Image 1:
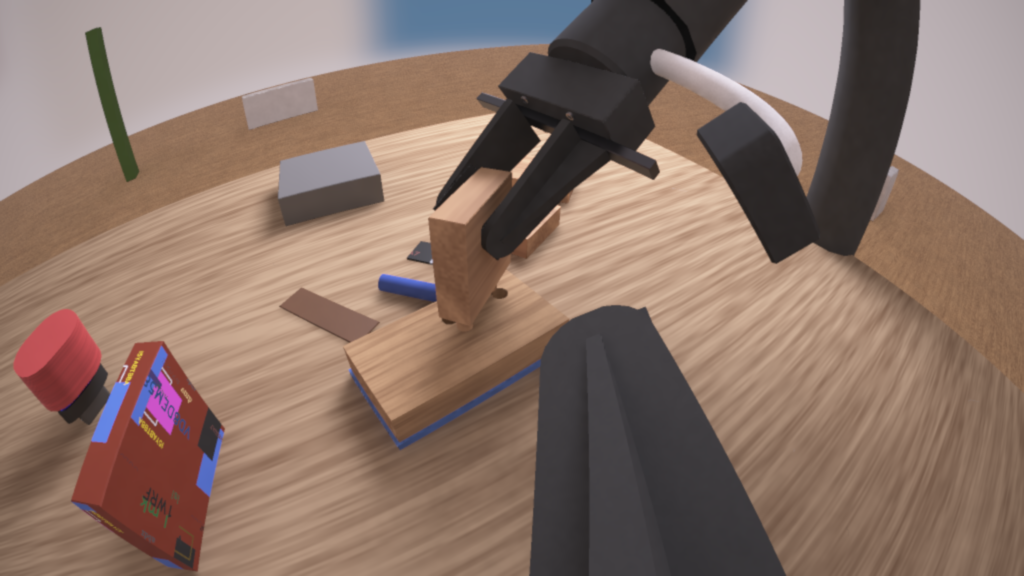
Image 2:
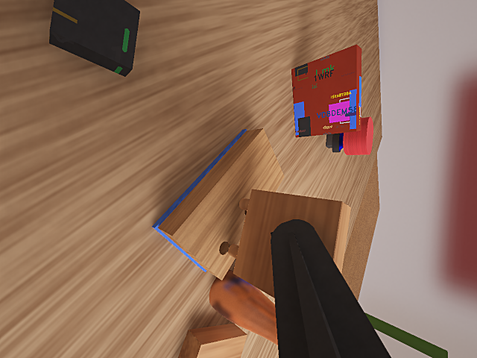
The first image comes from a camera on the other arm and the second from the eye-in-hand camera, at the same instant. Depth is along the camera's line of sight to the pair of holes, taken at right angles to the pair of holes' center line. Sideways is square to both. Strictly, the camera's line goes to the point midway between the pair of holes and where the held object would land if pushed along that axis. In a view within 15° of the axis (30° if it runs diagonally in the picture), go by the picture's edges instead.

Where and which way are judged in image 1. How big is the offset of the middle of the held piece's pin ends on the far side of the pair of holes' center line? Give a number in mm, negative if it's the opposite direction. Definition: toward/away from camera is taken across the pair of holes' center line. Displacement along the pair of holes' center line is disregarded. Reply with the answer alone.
-2.6
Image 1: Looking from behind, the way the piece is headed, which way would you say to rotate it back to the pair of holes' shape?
Clockwise.
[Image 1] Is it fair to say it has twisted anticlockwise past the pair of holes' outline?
Yes
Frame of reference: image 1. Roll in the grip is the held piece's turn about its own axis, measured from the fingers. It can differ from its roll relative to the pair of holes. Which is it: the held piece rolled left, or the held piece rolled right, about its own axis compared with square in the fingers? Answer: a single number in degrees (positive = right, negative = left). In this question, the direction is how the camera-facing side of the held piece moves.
31
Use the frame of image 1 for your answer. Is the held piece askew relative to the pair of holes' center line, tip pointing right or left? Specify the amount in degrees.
0 degrees
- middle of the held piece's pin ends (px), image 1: [477, 306]
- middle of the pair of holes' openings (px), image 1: [475, 305]
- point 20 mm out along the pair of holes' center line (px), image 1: [474, 278]
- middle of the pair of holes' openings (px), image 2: [237, 228]
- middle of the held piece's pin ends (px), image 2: [237, 226]
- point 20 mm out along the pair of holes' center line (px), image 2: [257, 234]
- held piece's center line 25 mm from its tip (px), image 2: [263, 235]
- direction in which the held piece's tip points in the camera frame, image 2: [-0.72, -0.07, 0.69]
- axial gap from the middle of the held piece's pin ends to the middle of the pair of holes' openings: 1.5 mm
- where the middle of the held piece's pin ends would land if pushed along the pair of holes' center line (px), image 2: [235, 225]
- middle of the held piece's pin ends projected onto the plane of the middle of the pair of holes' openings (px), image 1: [477, 308]
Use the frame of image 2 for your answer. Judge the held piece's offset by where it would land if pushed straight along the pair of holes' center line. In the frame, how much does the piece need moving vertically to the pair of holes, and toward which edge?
1.5 mm, toward the bottom edge
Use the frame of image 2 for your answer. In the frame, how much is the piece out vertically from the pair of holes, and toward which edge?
1.5 mm, toward the top edge
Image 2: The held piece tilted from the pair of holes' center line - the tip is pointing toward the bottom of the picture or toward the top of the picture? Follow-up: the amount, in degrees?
1 degree up
